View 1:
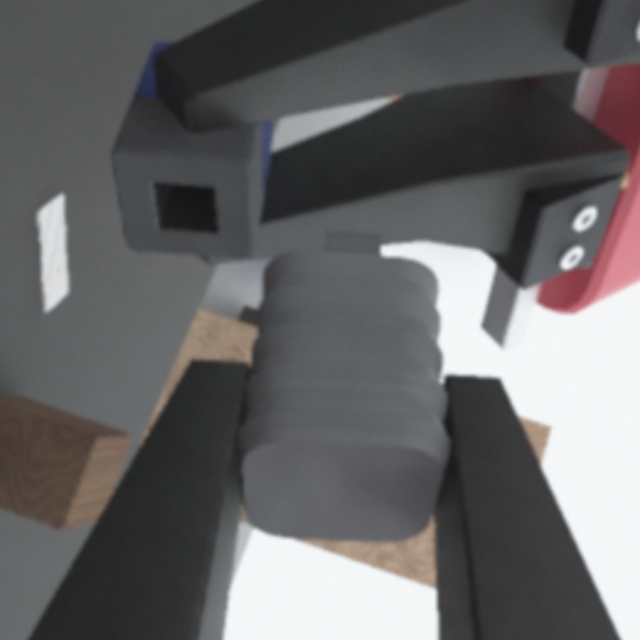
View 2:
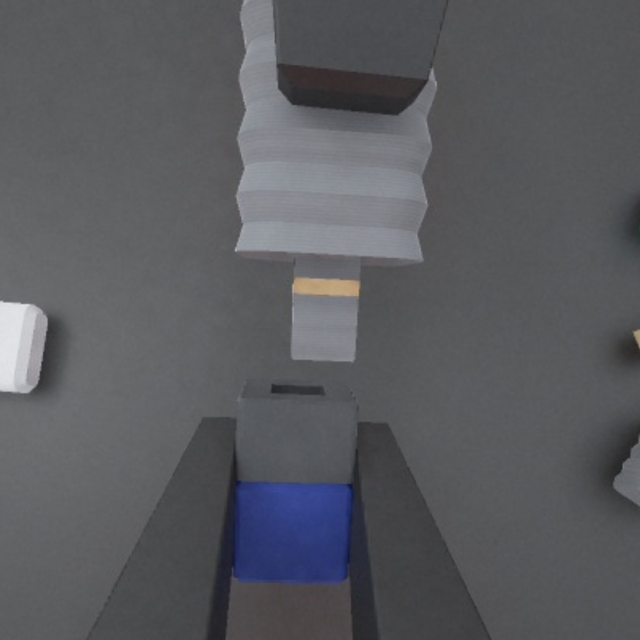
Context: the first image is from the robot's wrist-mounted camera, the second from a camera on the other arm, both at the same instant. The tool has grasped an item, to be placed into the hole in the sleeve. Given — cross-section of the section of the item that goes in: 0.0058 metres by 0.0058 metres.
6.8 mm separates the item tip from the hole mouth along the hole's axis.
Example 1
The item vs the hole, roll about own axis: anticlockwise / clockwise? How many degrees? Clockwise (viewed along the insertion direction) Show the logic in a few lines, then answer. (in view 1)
Across its tip, its midline runs from (324, 249) to (379, 253)
Matched to the hole, that would run from (324, 249) to (379, 253)
So it's rolled about 0°
Answer: 0°

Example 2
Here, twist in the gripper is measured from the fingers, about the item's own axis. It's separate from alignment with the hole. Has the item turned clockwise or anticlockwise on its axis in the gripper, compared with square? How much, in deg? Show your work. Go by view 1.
Across its tip, its midline runs from (324, 249) to (379, 253)
Square in the fingers, that would run from (324, 249) to (379, 253)
So it's rolled about 0°
Answer: 0°

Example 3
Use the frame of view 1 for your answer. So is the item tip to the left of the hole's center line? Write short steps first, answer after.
Tip at (352, 251), hole at (185, 208)
Gap along the axis ≈ 6.8 mm
Pushed straight in, it lands at (353, 210)
Its miss has a component of 166.5 px to the right
Scale that way ≈ 9.13 px/mm
Offset = 166.5 / 9.13 = 18.2 mm
Answer: No
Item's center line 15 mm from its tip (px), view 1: (347, 359)
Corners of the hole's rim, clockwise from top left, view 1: (152, 182), (214, 187), (217, 233), (158, 229)
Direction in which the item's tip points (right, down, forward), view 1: [-0.02, -0.71, 0.70]
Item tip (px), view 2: (321, 356)
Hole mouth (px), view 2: (297, 389)
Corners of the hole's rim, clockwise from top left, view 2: (273, 383), (321, 385), (324, 395), (271, 393)
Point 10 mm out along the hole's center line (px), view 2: (301, 312)
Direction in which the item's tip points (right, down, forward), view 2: [-0.05, 0.99, 0.16]
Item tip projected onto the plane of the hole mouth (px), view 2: (317, 425)

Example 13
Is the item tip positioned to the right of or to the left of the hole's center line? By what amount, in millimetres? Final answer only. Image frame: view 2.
2.4 mm right
